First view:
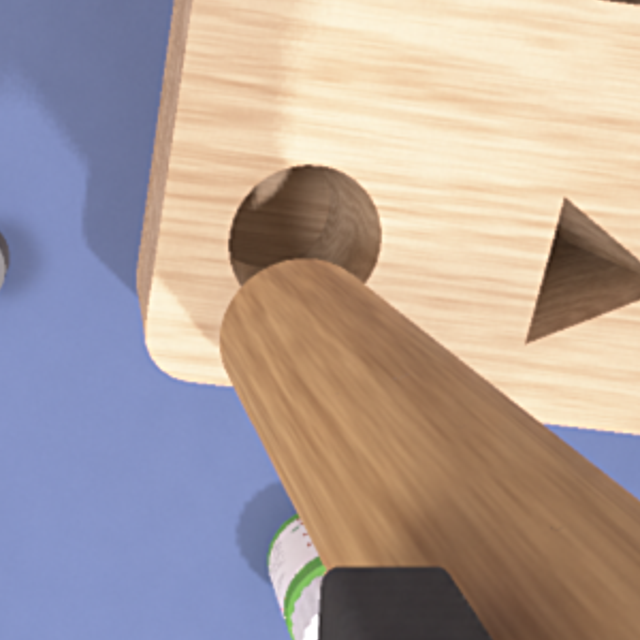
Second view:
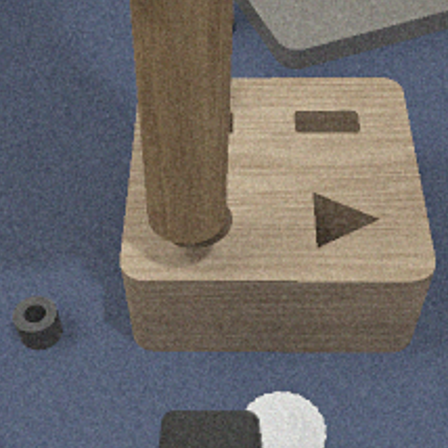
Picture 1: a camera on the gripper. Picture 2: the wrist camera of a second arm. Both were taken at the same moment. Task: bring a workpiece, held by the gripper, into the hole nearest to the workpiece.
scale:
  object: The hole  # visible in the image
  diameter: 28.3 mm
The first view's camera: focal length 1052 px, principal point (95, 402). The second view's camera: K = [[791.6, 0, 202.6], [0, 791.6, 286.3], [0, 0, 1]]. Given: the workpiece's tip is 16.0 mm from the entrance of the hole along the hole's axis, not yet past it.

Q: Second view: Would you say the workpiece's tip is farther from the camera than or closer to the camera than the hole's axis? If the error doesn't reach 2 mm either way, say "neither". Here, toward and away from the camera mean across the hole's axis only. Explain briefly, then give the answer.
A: The second view: leading end at (186, 218), hole at (195, 219)
The first view: leading end at (296, 335), hole at (304, 242)
Let g be the gap along the axis, d the offset away from the second view's camera, and s the offset to the right in the second view
s ≈ -3.0 mm
In the second view it looks 0.7 mm out along the axis: 0.66 g + 0.75 d + 0.01 s = 0.7
In the first view it looks 10.4 mm out along the axis: 0.26 g - 0.63 d + 0.73 s = 10.4
Solving: g = 16.2 mm, d = -13.3 mm
Answer: Closer

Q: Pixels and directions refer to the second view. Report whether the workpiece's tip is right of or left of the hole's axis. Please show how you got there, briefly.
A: Leading end at (186, 218), hole at (195, 219)
Gap along the axis ≈ 16.0 mm
Pushed straight in, it lands at (188, 247)
Its miss has a component of 8.1 px left
Scale that way ≈ 2.67 px/mm
Offset = 8.1 / 2.67 = 3.0 mm
Answer: Left

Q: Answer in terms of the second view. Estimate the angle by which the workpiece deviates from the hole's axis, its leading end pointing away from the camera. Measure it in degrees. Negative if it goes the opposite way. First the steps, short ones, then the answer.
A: Leading end at (186, 218)
50 mm back along its center line: (184, 106)
If it were straight, that would be at (179, 107)
The difference has a component of 1.0 px farther from the camera
At about 2.19 px/mm, that's 1.0 / 2.19 = 0.5 mm
Its back end leans asin(0.5 / 50) = 1° that way, so its leading end points closer to the camera
Answer: -1

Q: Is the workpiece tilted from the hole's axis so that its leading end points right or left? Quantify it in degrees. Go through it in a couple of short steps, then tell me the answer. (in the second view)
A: Leading end at (186, 218)
50 mm back along its center line: (184, 106)
If it were straight, that would be at (179, 107)
The difference has a component of 5.2 px right
At about 3.3 px/mm, that's 5.2 / 3.3 = 1.6 mm
Its back end leans asin(1.6 / 50) = 2° that way, so its leading end points left
Answer: 2° left
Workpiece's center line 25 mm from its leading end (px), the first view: (332, 378)
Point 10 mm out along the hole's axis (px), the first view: (315, 253)
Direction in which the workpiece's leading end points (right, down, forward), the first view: [-0.03, -0.32, 0.95]
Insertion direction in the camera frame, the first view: [0.00, -0.33, 0.94]
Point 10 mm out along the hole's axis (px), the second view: (194, 201)
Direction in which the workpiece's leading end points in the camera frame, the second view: [0.00, 0.61, 0.79]
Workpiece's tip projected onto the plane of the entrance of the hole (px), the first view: (281, 312)
